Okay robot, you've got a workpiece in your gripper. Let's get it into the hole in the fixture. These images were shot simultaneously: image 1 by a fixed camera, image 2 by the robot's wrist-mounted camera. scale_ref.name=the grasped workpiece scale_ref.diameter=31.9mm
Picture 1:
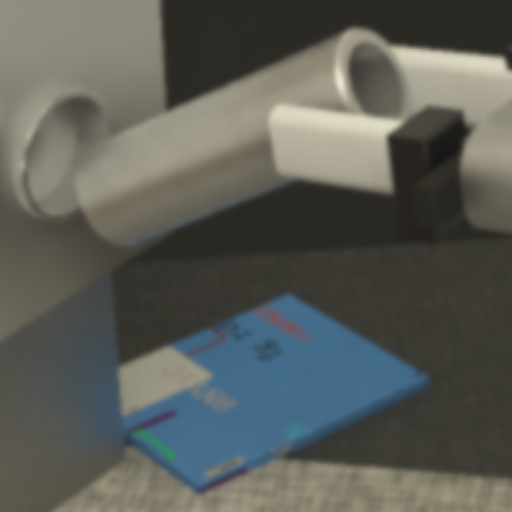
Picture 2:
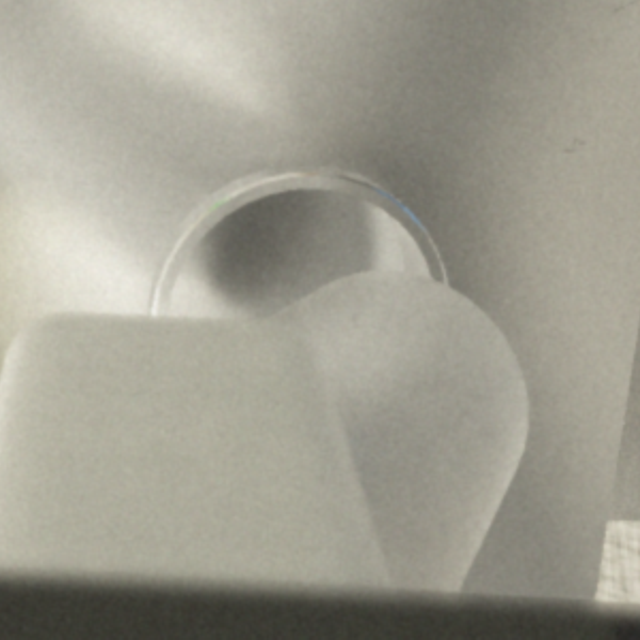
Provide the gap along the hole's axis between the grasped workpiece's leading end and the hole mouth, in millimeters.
19.7
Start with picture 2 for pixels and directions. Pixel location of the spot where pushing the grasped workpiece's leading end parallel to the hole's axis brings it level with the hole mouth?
[348, 335]
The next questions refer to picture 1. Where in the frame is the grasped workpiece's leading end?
[114, 195]
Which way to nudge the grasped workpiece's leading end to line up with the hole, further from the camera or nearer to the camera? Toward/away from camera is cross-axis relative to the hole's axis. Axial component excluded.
nearer
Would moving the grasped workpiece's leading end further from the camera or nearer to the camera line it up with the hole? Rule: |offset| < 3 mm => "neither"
neither
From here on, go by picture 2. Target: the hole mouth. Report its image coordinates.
[302, 318]
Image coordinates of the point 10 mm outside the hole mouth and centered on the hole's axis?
[321, 349]
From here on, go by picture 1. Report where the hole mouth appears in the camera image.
[68, 156]
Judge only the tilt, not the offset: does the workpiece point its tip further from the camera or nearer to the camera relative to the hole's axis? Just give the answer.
further
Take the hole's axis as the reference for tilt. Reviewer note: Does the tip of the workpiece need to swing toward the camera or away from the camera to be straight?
The tip needs to swing 11.0° toward the camera.
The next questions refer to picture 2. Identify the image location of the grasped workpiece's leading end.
[392, 400]
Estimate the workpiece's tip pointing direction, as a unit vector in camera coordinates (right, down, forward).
[0.43, 0.00, 0.90]
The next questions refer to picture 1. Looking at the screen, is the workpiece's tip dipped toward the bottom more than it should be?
Yes
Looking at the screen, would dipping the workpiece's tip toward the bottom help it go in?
No
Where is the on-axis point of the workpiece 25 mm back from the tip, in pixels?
[174, 169]
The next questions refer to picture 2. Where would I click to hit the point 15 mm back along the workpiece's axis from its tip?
[363, 430]
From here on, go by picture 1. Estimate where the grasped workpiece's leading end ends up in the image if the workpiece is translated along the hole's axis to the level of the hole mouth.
[65, 178]
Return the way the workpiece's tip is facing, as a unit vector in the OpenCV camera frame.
[-0.67, 0.19, 0.71]
